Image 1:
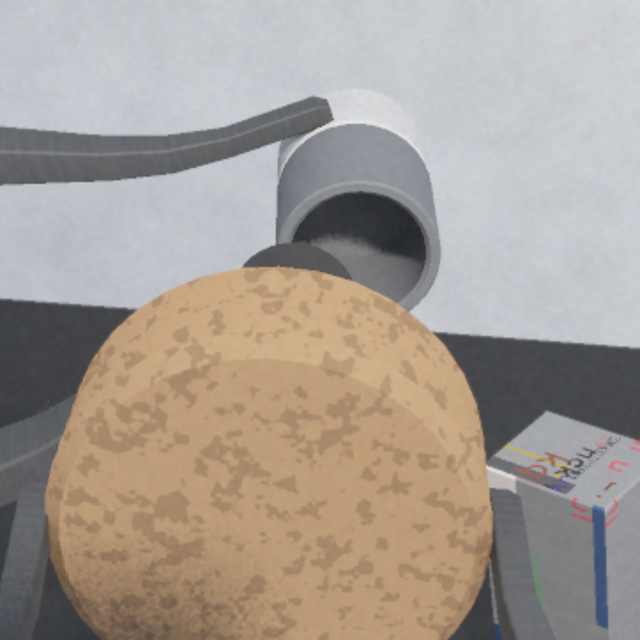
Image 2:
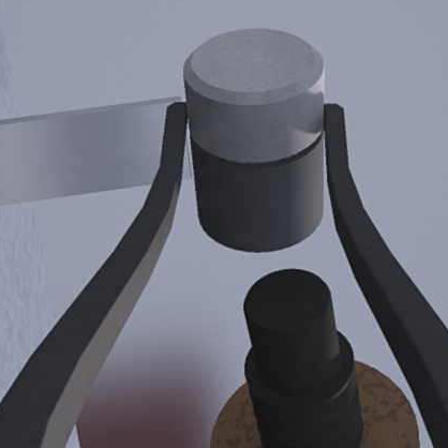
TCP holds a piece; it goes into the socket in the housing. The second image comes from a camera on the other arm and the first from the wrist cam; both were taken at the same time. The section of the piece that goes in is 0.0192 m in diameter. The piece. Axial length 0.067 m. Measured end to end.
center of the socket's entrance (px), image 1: [358, 258]
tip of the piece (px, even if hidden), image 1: [294, 300]
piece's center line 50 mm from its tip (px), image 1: [275, 469]
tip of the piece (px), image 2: [286, 298]
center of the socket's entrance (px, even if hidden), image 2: [260, 210]
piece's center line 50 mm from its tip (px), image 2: [314, 442]
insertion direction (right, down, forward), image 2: [-0.03, -0.81, -0.58]
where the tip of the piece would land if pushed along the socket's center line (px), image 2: [284, 239]
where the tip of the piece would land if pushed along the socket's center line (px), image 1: [294, 246]
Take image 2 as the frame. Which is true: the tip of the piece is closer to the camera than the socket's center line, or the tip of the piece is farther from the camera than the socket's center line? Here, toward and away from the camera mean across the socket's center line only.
closer
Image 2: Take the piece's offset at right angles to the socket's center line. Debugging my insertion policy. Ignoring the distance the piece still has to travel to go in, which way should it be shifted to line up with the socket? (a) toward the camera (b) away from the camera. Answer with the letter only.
b
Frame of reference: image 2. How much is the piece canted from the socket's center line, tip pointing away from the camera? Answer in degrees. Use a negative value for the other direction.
1
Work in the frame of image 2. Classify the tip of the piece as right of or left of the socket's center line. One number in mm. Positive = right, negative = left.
5
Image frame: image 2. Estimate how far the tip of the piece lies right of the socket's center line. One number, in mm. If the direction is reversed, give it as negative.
5
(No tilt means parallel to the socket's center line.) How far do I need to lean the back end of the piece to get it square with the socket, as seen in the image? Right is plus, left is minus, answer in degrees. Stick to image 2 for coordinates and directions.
-6°
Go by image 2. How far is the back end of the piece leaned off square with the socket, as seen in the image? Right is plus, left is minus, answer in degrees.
6°
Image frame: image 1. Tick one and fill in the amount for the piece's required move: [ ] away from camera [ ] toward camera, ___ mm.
Away from camera, 2 mm
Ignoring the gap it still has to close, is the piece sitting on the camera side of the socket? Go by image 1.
Yes
